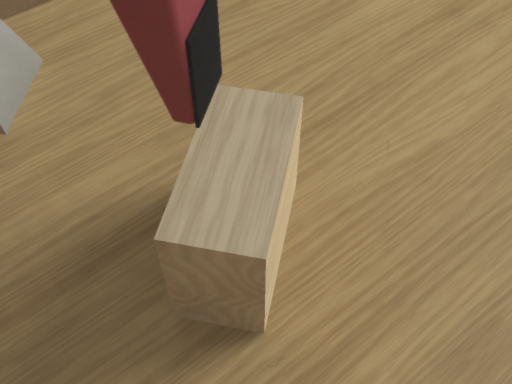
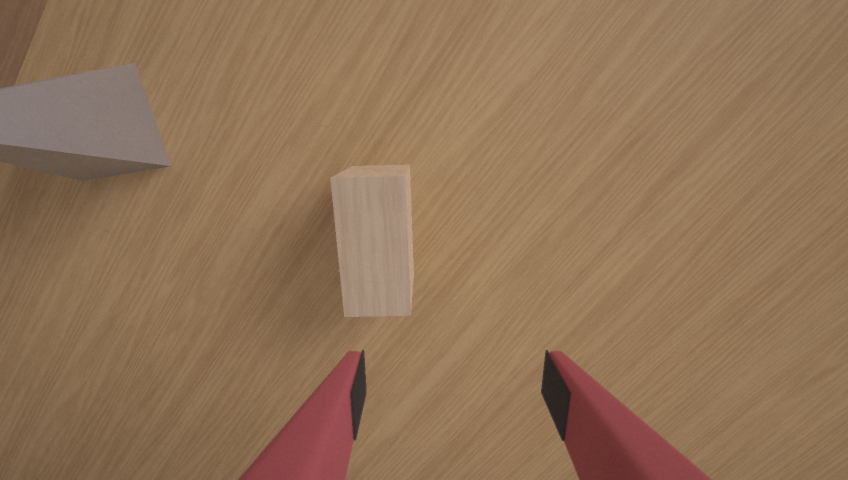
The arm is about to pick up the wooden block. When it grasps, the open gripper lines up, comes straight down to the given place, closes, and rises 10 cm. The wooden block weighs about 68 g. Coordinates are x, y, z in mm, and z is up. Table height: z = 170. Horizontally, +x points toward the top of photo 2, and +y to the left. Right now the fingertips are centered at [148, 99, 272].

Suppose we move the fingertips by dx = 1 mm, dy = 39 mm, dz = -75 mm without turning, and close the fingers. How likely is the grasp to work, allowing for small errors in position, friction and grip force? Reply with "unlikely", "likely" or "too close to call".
likely
